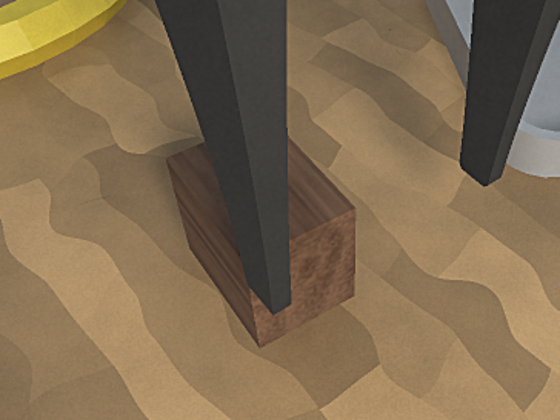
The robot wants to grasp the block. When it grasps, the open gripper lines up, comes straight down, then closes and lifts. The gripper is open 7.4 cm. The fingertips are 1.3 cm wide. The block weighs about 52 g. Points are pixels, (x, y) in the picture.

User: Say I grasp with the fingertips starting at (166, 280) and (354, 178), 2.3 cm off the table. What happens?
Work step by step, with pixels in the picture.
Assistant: Way in: clear.
The fingers overlap it by 2.1 cm from their tips.
Width at the pads: 3.8 cm
Once gripped, the pads press on it head-on.
Weight: about 52 g
Center of mass: (264, 230), 0.1 cm horizontally from the middle of where it's gripped
The pads can hold that.
Answer: It's held firmly, and lifts cleanly.
